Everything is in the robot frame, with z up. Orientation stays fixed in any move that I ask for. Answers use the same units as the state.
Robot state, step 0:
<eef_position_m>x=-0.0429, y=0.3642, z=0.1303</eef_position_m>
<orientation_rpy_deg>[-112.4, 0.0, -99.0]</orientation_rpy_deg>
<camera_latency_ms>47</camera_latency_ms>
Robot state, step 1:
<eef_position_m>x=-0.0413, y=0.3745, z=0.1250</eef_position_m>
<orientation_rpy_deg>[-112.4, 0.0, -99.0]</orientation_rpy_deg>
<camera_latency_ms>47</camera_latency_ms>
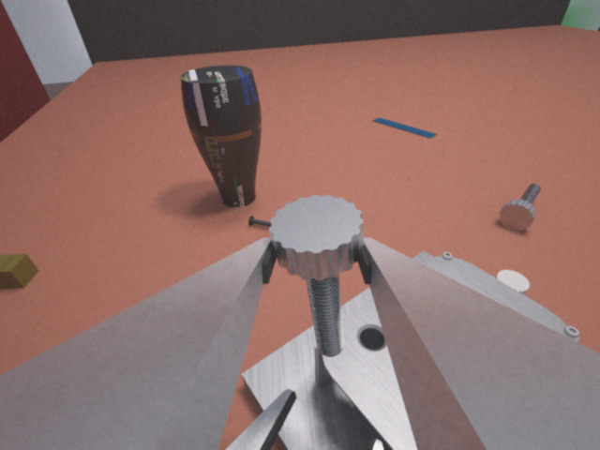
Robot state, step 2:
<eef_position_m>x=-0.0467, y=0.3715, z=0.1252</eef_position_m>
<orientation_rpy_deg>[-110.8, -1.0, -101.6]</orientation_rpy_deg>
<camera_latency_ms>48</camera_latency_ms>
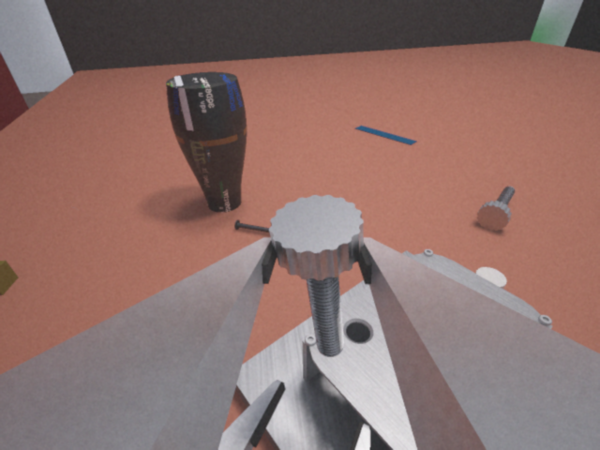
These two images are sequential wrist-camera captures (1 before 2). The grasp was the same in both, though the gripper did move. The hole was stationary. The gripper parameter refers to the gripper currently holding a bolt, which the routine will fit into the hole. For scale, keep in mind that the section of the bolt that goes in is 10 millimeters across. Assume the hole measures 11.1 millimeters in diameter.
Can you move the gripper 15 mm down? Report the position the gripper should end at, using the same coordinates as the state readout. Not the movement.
x=-0.0467, y=0.3715, z=0.1102
